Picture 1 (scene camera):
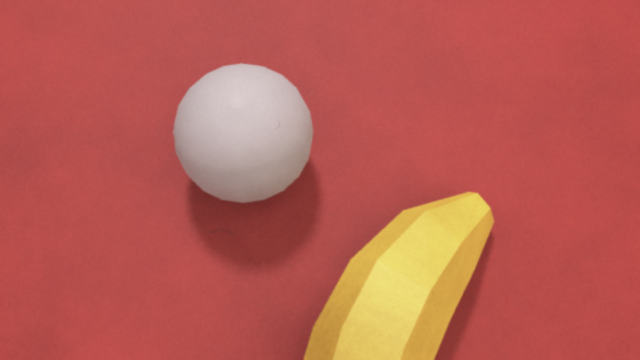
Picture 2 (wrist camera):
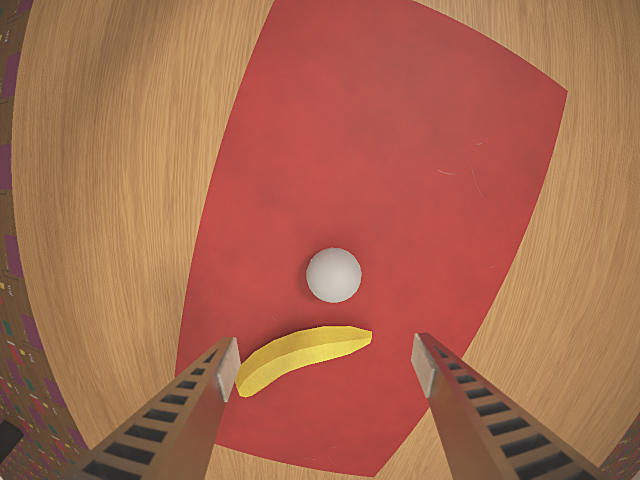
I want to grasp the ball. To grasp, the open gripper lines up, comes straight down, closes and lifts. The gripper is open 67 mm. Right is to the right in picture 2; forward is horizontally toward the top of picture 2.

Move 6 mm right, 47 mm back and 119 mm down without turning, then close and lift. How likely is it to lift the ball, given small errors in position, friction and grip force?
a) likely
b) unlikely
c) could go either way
b

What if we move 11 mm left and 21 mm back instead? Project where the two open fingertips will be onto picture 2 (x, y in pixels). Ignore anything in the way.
(219, 387) and (378, 388)

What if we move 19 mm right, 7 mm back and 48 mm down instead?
(296, 310) and (421, 306)
